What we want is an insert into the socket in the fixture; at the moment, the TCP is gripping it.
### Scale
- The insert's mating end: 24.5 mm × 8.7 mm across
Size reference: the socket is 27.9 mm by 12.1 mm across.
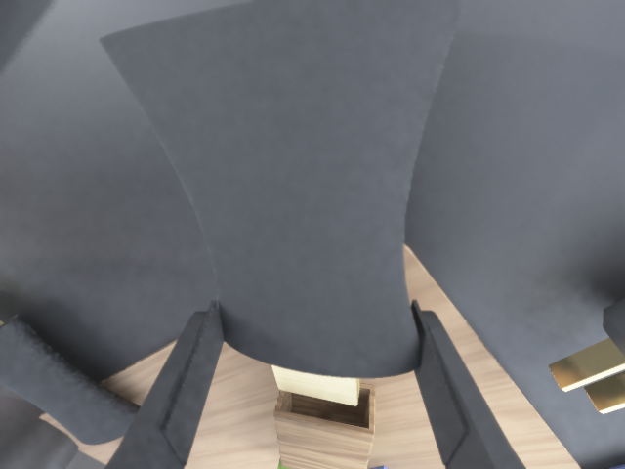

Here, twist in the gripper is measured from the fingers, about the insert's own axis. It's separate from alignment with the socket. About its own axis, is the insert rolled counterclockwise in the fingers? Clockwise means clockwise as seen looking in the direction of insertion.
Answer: No
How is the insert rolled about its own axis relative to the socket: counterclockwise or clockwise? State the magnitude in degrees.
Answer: Clockwise, 4.4°
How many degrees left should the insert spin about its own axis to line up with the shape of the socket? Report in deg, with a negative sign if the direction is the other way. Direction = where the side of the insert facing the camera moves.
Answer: -4.4
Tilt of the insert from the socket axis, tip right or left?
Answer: Right
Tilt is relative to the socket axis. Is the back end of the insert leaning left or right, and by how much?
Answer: Left, 6.3°
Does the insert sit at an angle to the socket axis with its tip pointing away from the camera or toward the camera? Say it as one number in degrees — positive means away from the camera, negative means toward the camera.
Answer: -1.3
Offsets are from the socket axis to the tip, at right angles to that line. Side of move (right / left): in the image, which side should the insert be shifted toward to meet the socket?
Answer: Right
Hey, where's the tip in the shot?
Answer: (320, 384)
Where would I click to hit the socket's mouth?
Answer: (326, 399)
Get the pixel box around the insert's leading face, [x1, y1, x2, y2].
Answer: [281, 366, 359, 406]
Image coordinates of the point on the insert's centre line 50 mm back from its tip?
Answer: (298, 255)
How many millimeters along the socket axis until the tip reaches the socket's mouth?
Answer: 8 mm
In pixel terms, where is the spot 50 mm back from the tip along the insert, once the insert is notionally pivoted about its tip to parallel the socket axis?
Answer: (322, 258)
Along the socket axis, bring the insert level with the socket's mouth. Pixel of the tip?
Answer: (320, 398)
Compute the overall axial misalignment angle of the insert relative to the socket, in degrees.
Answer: 6.4°
